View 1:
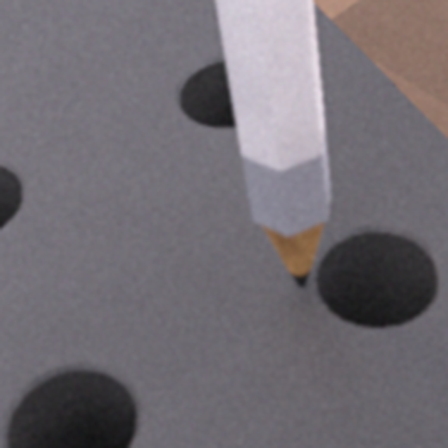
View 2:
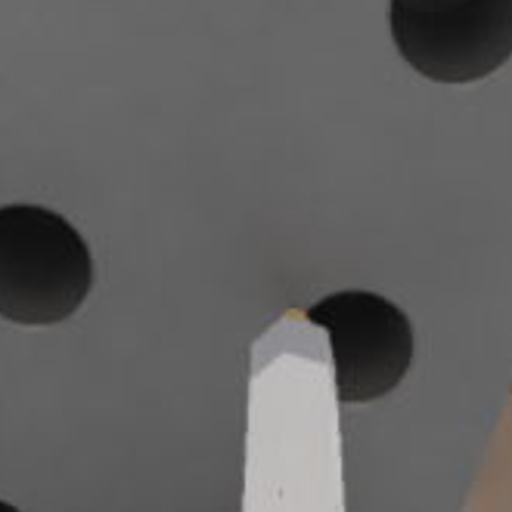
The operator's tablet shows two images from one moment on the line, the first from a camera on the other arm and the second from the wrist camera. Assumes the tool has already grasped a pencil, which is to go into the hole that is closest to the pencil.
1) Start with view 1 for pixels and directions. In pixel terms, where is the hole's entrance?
[376, 275]

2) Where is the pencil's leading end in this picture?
[302, 284]

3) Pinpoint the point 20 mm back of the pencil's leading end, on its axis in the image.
[283, 142]

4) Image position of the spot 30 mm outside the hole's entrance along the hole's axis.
[371, 46]

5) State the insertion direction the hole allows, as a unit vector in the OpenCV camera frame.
[0.10, 0.71, 0.69]

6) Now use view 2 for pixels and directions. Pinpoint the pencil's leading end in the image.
[293, 309]

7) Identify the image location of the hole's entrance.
[353, 350]

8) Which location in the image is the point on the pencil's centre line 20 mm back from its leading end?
[293, 392]

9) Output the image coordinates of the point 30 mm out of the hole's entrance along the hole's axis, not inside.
[366, 495]

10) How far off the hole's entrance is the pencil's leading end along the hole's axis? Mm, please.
0 mm

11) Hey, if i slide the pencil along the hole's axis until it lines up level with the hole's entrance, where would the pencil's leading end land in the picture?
[293, 308]

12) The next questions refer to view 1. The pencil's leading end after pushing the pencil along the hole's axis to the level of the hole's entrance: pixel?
[302, 285]

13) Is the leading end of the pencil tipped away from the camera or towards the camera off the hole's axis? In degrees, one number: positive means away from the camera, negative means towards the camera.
-1

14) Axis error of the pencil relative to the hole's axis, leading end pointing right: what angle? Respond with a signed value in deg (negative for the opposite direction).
+1

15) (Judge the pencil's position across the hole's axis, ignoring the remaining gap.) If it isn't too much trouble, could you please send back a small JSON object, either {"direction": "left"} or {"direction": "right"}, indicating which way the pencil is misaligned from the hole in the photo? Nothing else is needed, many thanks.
{"direction": "left"}

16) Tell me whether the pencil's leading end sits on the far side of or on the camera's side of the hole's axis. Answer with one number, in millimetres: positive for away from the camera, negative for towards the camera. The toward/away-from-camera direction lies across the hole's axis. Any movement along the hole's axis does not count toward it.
-1

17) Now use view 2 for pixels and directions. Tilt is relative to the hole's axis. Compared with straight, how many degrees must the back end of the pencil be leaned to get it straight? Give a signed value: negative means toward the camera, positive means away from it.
+2°

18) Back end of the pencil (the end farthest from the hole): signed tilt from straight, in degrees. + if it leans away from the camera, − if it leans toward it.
-2°
